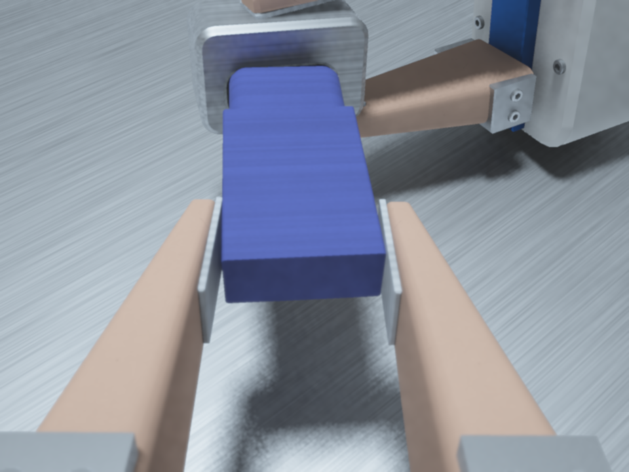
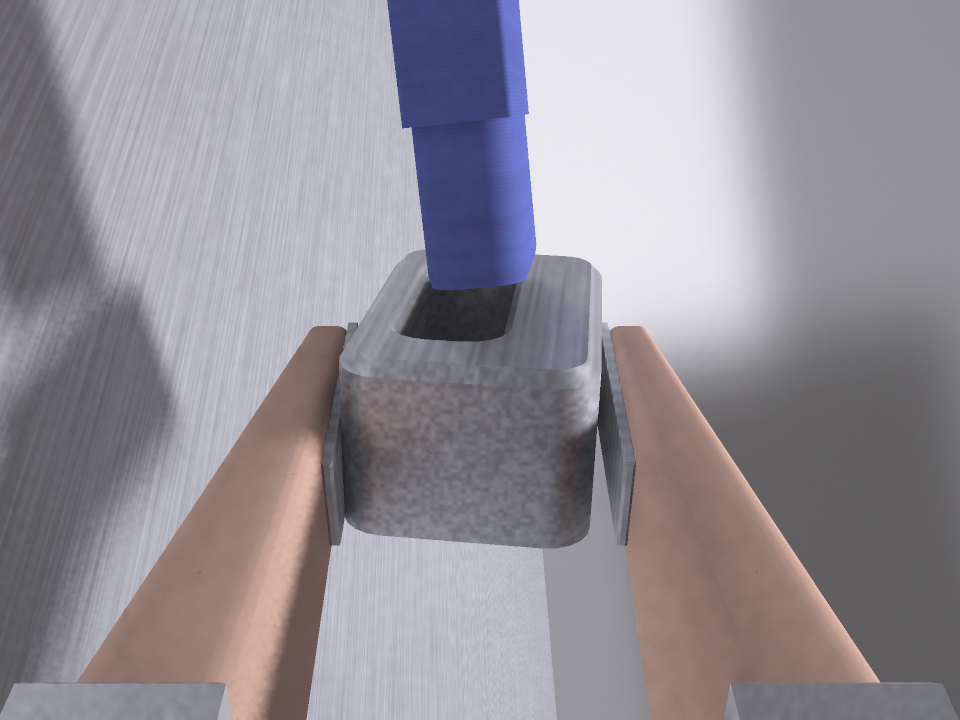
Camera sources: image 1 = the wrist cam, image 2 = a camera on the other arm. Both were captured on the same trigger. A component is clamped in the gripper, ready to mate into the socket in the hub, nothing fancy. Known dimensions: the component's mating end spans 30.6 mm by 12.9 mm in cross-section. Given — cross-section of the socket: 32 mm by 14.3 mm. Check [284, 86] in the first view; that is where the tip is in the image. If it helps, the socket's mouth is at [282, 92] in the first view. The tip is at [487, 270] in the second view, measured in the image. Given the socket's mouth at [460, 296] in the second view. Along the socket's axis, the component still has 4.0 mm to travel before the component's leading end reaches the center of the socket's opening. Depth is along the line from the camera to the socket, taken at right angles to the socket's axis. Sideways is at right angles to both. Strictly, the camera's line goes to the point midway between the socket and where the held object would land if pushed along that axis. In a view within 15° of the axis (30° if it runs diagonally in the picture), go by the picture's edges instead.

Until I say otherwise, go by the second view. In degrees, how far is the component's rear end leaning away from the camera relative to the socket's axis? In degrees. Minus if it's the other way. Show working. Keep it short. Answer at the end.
If it were straight, the component would be seen about 72° from end-on
It's seen about 82° from end-on
Its rear end leans 82 - 72 = 10° further from the camera, so its tip points nearer to the camera
Answer: +10
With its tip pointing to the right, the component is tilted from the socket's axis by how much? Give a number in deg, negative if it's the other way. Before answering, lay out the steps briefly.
Tip at [487, 270]
30 mm back along its center line: [464, 46]
If it were straight, that would be at [493, 46]
The difference has a component of 28.4 px to the left
At about 7.67 px/mm, that's 28.4 / 7.67 = 3.7 mm
Its rear end leans asin(3.7 / 30) = 7° that way, so its tip points to the right
Answer: +7
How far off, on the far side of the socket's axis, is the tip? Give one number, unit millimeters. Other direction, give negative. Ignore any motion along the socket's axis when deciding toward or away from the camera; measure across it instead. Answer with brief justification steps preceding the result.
The second view: tip at [487, 270], socket at [460, 296]
The first view: tip at [284, 86], socket at [282, 92]
Let g be the gap along the axis, d the offset away from the second view's camera, and s the offset to the right in the second view
s ≈ 3.6 mm
In the second view it looks 3.7 mm out along the axis: 0.94 g + 0.33 d = 3.7
In the first view it looks 1.2 mm across the axis (right is positive): -0.96 d + 0.3 s = 1.2
Solving: g = 4.0 mm, d = -0.1 mm
Answer: -0.1
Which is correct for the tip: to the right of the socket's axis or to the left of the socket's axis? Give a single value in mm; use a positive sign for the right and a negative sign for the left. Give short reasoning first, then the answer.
Tip at [487, 270], socket at [460, 296]
Gap along the axis ≈ 4.0 mm
Pushed straight in, it lands at [486, 297]
Its miss has a component of 25.6 px to the right
Scale that way ≈ 7.09 px/mm
Offset = 25.6 / 7.09 = 3.6 mm
Answer: +3.6
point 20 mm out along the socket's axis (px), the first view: [297, 123]
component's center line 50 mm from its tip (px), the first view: [296, 205]
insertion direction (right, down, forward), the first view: [-0.24, -0.59, 0.77]
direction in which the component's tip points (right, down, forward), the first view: [-0.09, -0.71, 0.70]
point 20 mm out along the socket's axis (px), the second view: [463, 154]
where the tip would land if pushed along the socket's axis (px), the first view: [281, 80]
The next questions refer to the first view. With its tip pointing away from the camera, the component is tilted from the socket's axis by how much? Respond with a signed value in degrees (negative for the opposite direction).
-4
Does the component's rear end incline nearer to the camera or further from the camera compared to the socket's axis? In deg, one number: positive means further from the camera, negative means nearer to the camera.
+4
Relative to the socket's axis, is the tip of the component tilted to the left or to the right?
right
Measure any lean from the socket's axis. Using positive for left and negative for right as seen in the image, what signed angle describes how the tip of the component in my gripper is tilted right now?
-11°
